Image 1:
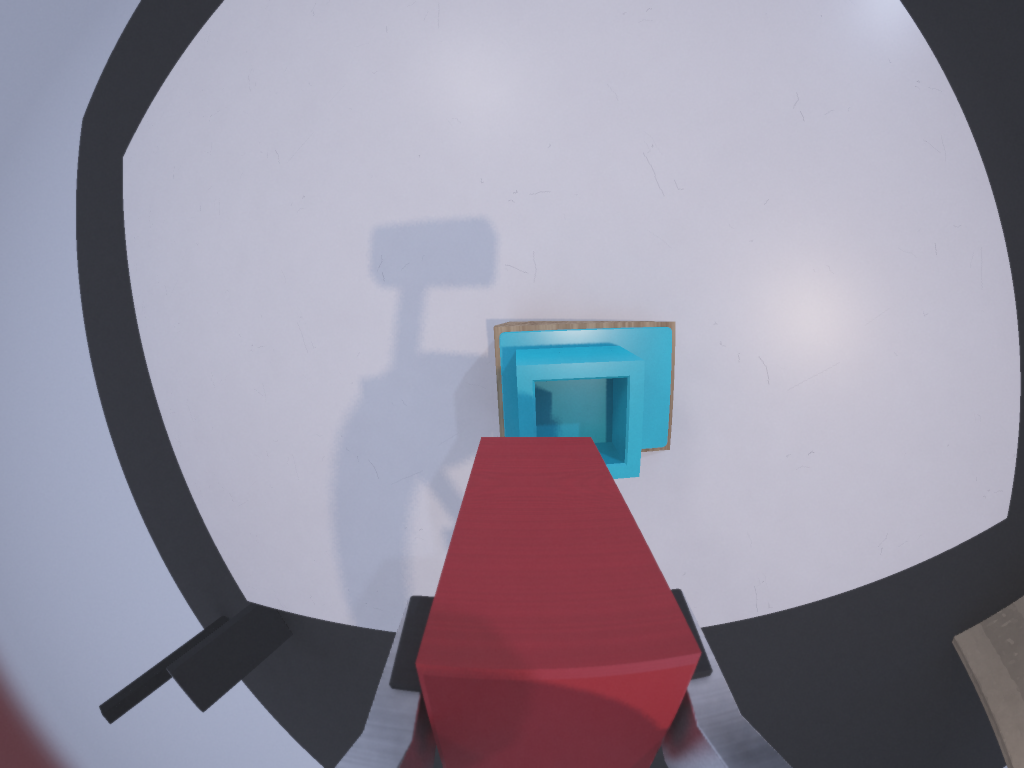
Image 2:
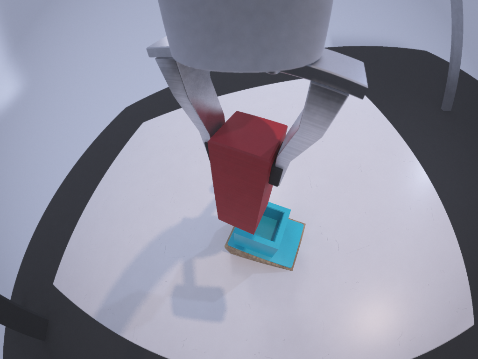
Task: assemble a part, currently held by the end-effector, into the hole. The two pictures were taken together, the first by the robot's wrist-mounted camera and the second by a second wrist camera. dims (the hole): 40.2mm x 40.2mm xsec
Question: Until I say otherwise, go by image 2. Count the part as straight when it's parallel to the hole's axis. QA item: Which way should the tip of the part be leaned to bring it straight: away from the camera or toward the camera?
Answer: The tip should be leaned 3° away from the camera.
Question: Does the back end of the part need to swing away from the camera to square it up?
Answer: No
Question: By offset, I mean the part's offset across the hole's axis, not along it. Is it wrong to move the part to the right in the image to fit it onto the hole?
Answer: No
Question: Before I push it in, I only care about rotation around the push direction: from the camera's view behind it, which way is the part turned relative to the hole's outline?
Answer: Clockwise
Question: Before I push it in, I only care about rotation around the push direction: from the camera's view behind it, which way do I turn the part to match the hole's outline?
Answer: Counterclockwise
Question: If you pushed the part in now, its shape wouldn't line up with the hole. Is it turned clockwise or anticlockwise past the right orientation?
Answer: It's turned clockwise past it.
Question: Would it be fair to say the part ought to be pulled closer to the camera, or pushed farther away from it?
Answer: pushed
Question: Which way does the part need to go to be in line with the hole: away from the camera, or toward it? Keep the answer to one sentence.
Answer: It needs to go away from the camera.
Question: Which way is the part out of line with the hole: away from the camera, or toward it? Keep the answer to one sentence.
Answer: It is out of line toward the camera.
